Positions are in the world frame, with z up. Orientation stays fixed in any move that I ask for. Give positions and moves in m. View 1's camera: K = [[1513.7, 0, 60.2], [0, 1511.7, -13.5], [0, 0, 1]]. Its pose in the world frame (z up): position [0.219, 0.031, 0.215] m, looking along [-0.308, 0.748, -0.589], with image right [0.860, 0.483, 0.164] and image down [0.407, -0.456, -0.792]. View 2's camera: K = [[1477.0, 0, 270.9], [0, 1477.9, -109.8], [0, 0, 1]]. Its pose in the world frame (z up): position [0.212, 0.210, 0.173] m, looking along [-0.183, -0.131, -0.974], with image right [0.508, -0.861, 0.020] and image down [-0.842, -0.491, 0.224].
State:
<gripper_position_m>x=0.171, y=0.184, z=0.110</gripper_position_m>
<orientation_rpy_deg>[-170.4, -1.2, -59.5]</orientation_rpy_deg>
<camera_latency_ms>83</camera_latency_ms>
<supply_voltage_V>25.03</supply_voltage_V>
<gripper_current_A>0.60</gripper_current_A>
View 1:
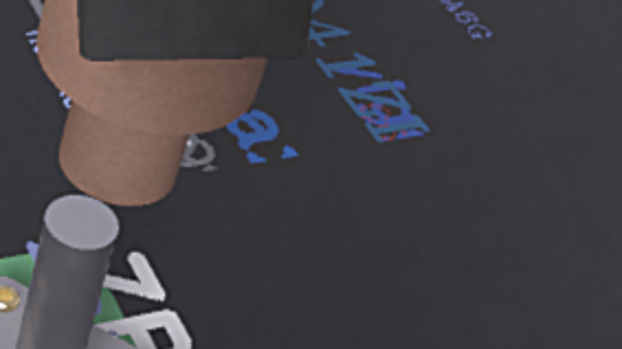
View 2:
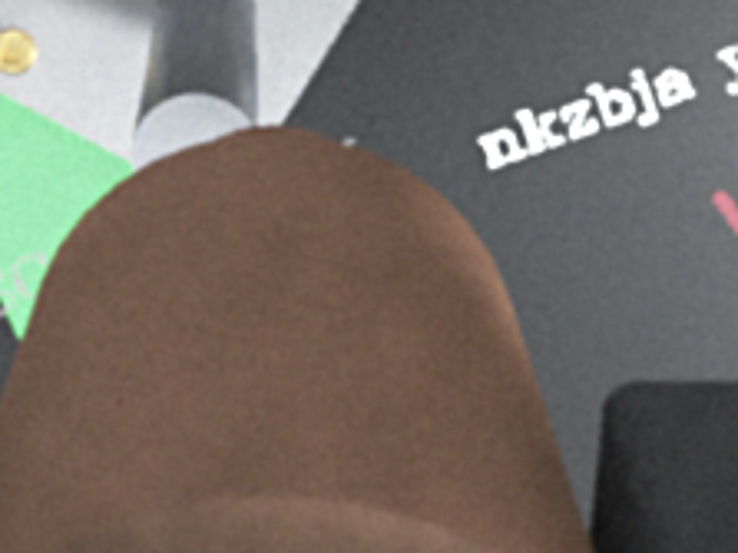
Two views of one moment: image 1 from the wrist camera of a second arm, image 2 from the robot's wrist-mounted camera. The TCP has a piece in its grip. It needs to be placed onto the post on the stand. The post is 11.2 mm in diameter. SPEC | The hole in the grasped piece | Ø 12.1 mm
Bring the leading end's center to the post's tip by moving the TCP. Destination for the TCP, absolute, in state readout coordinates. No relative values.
x=0.166, y=0.188, z=0.092
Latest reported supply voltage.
25.03 V
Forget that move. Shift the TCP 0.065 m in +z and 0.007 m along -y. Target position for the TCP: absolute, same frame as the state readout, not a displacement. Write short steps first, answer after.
Now at x=0.171, y=0.184, z=0.110
Move by x=0.000, y=-0.007, z=0.065
x: 0.171 + 0.000 = 0.171
y: 0.184 - 0.007 = 0.177
z: 0.110 + 0.065 = 0.175
Answer: x=0.171, y=0.177, z=0.175
